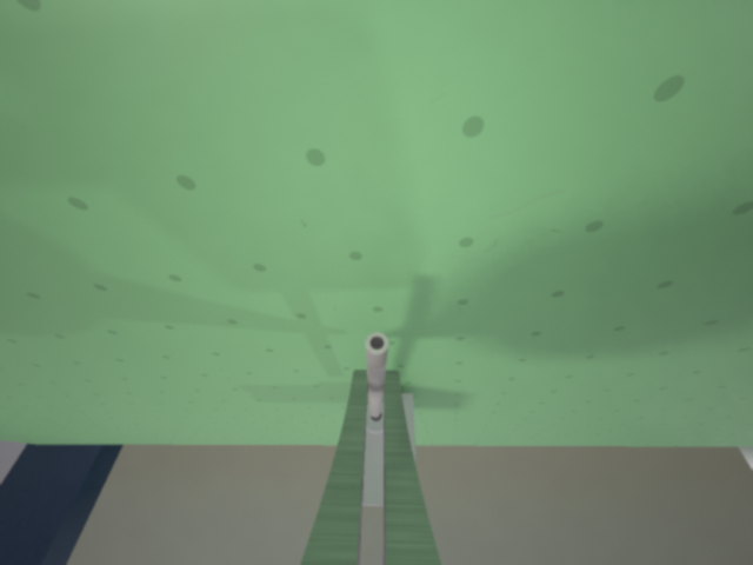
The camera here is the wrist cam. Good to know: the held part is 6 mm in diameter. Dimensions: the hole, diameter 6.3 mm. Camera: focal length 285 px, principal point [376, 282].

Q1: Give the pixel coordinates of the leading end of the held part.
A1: [375, 411]
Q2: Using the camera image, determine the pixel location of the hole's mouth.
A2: [376, 415]
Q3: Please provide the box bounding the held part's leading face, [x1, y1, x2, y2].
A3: [369, 405, 380, 417]
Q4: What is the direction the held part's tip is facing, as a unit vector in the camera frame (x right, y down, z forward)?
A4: [-0.01, 0.55, 0.83]
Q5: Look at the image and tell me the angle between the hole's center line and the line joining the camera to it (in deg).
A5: 11°
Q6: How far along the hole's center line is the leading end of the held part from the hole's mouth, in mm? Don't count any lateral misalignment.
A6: Can't tell exactly when looking along the axis: roughly 5 to 24 mm. A look from the side would settle it.
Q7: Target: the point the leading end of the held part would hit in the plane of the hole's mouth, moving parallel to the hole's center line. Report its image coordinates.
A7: [376, 415]
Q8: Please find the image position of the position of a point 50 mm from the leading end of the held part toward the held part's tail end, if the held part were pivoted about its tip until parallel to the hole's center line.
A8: [367, 384]
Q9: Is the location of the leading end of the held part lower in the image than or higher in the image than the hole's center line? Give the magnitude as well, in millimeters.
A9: Higher, 0.1 mm
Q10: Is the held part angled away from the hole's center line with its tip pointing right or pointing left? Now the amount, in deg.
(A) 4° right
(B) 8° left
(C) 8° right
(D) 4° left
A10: D
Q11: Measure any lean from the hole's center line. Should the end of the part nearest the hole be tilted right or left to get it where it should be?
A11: right
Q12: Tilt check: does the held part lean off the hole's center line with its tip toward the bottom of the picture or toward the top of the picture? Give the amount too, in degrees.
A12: Up, 2°
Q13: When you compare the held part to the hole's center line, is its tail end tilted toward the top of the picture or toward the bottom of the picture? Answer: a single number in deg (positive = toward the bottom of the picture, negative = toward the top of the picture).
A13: 2
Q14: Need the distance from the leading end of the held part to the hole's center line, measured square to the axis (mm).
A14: 0.1 mm
